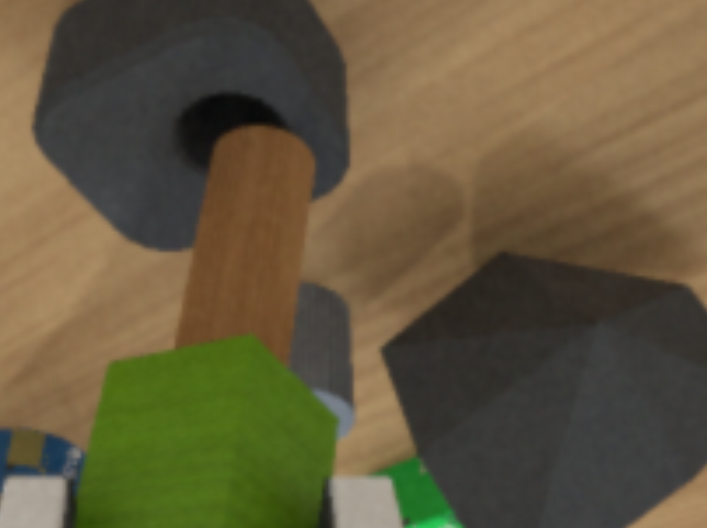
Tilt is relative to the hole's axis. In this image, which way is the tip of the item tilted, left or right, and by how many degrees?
Right, 6 degrees
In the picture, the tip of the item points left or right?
right
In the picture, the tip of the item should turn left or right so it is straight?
left
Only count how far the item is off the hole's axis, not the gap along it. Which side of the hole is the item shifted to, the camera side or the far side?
The far side, 3.0 mm.
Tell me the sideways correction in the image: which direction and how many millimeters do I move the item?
Left, 5.0 mm
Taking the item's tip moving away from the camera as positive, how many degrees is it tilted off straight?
-7°
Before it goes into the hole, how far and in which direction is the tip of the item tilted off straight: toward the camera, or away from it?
7° toward the camera
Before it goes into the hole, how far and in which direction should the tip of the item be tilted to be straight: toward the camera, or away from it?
7° away from the camera
